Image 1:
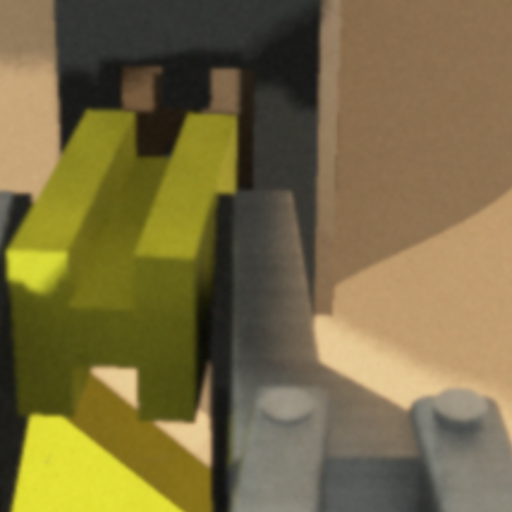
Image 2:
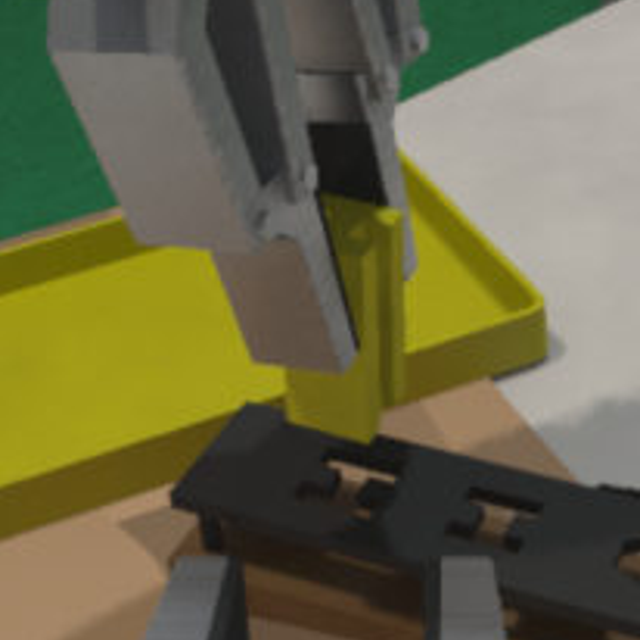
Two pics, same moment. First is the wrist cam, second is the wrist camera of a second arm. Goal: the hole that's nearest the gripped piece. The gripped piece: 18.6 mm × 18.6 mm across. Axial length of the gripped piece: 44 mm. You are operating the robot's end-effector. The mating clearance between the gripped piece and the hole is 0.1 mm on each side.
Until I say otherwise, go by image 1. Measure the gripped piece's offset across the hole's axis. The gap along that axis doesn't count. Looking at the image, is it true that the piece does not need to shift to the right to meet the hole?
No
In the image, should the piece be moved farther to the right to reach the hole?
Yes
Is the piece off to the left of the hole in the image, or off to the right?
It's off to the left.
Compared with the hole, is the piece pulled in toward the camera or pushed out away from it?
Pulled in
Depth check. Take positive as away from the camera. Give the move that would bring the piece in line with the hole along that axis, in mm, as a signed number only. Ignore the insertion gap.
+0.9
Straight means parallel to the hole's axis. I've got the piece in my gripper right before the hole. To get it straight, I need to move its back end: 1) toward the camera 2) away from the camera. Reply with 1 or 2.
2
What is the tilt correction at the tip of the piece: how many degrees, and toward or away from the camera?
2° toward the camera
